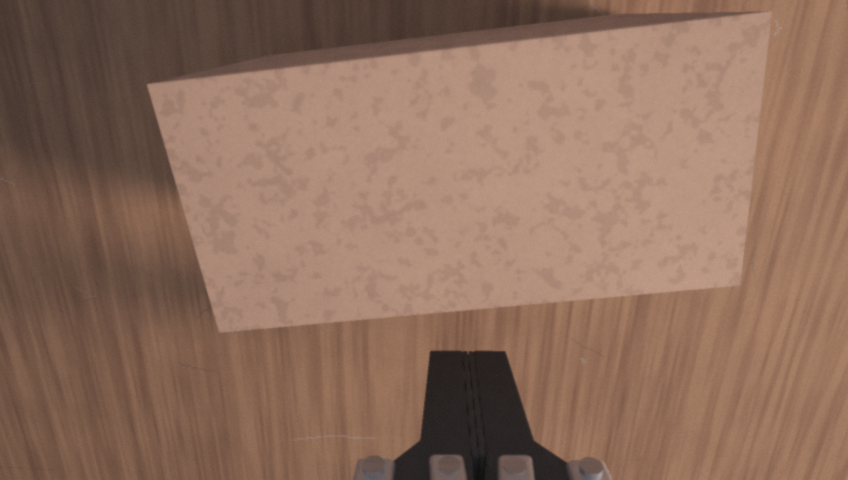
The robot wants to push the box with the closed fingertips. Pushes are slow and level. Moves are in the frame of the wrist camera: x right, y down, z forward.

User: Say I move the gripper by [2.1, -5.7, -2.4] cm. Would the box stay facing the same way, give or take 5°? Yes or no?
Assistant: No

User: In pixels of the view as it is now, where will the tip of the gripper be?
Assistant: [562, 160]

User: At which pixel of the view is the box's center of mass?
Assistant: [454, 145]

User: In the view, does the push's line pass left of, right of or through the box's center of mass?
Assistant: Right of it
